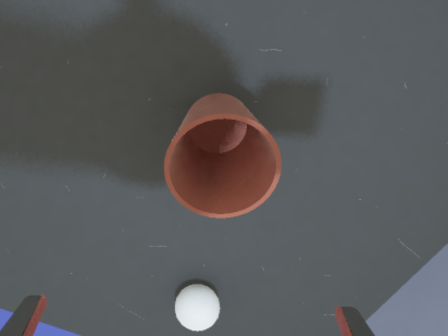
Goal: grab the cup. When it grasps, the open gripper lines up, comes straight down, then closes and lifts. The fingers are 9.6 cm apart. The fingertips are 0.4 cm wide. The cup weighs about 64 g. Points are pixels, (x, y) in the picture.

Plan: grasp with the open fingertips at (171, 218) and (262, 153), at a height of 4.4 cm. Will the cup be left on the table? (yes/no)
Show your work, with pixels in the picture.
Way in: a finger hits the cup at (274, 178).
Answer: yes
